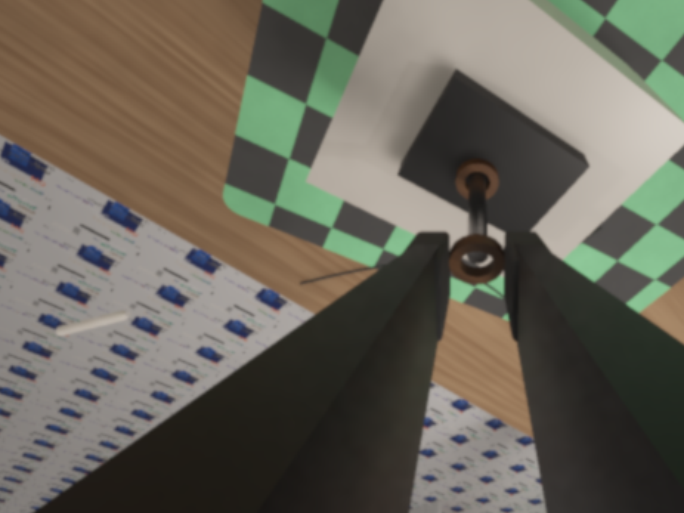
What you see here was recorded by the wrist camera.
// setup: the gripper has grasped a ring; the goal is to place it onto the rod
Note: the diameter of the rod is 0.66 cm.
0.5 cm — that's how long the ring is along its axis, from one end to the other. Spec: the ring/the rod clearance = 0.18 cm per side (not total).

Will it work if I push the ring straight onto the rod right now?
Yes. It's lined up and straight, so slide it straight on.
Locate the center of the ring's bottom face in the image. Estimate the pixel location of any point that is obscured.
x=476, y=254
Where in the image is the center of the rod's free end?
x=477, y=255
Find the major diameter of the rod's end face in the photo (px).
21 px
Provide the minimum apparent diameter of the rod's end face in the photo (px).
16 px
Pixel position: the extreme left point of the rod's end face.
x=466, y=255
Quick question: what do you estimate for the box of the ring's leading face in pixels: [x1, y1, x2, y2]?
[449, 233, 504, 274]
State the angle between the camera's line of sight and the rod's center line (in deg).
41°
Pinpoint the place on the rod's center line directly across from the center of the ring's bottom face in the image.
x=477, y=256
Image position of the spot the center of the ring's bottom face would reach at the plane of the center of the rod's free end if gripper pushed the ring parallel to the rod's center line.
x=476, y=254
